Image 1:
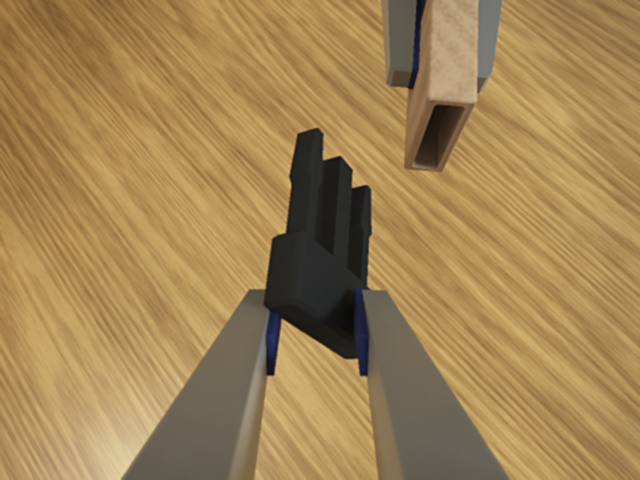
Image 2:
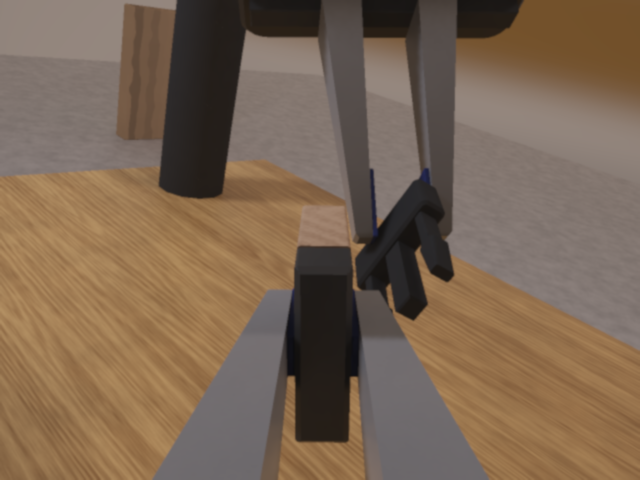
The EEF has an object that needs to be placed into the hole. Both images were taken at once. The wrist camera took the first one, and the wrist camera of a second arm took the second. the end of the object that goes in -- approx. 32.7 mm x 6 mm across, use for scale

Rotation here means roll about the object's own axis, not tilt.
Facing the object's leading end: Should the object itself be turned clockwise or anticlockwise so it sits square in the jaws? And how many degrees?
anticlockwise, 30°
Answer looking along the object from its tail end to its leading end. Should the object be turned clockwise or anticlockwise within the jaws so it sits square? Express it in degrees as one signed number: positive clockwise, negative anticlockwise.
30
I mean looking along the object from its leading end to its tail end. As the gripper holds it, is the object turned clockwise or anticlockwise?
clockwise
